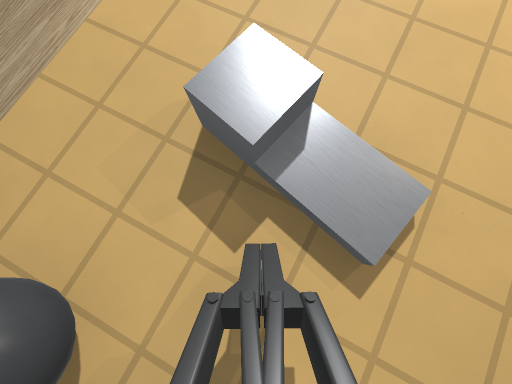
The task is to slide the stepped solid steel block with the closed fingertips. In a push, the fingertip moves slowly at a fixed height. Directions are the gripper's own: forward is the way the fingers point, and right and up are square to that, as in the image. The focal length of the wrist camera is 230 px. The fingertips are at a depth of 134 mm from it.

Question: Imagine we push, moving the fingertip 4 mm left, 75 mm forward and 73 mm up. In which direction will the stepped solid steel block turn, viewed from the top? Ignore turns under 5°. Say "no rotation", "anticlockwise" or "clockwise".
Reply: clockwise
